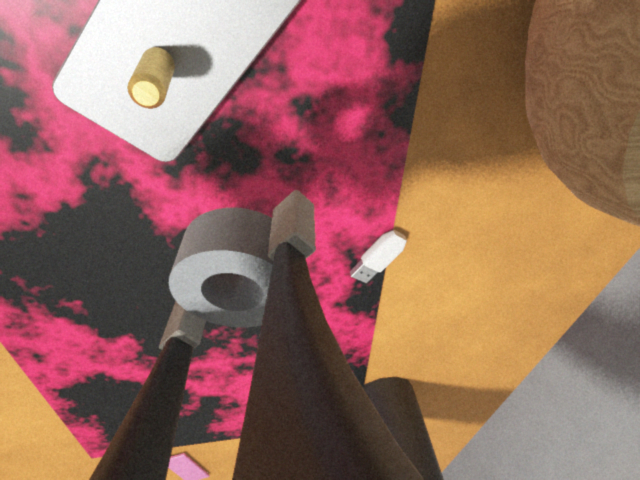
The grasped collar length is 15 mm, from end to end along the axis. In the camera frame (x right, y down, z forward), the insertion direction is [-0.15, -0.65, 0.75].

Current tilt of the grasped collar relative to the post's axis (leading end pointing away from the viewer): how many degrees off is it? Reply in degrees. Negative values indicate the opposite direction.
-7
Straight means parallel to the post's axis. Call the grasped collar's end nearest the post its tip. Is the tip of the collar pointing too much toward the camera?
Yes
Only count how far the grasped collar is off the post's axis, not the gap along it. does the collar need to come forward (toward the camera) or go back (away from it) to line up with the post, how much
forward, 18.9 mm
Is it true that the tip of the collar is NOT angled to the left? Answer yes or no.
yes
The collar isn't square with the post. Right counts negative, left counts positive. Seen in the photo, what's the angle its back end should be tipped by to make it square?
-8°
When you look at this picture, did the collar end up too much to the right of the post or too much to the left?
right
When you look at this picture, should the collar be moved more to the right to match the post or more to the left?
left
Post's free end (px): (145, 93)
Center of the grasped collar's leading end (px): (241, 249)
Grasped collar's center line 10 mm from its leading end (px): (235, 277)
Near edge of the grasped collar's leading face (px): (252, 209)
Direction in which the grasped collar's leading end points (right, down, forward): [0.02, -0.71, 0.71]
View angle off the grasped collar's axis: 48°
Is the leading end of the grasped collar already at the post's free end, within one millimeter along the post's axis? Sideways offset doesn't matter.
No
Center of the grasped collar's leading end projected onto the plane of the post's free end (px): (240, 167)
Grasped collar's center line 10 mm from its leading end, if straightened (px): (241, 275)
